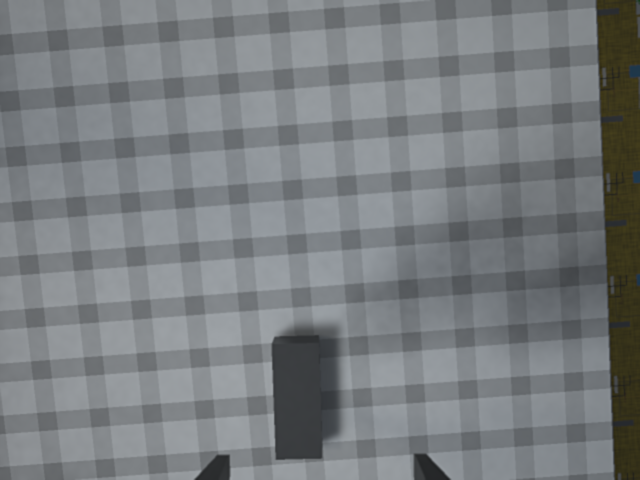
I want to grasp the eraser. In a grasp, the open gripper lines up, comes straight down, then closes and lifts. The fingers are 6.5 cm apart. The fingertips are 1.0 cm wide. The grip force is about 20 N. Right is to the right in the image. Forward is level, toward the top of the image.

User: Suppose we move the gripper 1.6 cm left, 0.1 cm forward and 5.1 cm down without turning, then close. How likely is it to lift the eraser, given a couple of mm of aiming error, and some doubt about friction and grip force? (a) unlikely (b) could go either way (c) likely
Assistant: b

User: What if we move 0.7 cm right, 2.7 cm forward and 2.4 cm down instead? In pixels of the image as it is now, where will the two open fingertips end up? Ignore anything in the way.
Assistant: [259, 364] and [416, 363]

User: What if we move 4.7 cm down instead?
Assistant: [253, 402] and [389, 402]

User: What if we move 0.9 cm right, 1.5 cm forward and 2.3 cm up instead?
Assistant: [241, 464] and [463, 462]

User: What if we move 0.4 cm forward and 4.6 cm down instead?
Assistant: [252, 395] and [390, 395]

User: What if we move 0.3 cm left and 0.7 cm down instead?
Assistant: [227, 453] and [402, 452]
